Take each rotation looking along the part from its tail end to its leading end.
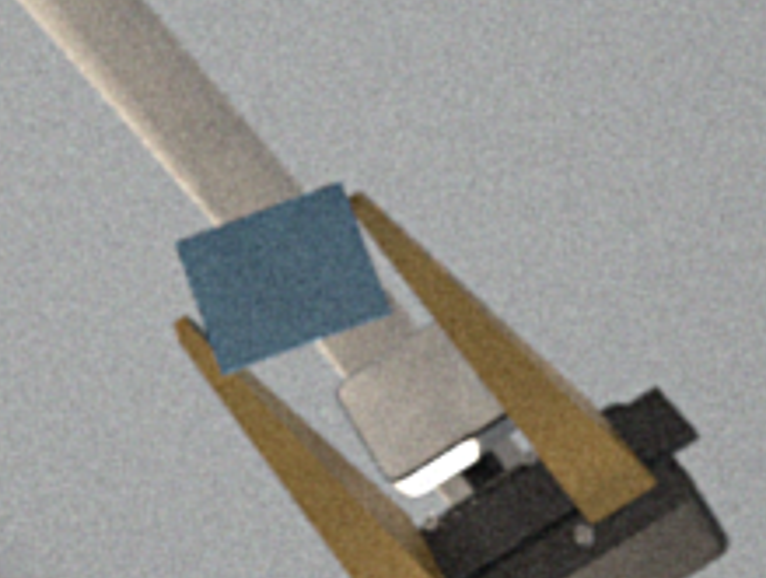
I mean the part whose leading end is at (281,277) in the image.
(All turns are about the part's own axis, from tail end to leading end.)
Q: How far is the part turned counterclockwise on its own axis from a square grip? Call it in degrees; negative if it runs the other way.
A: 15
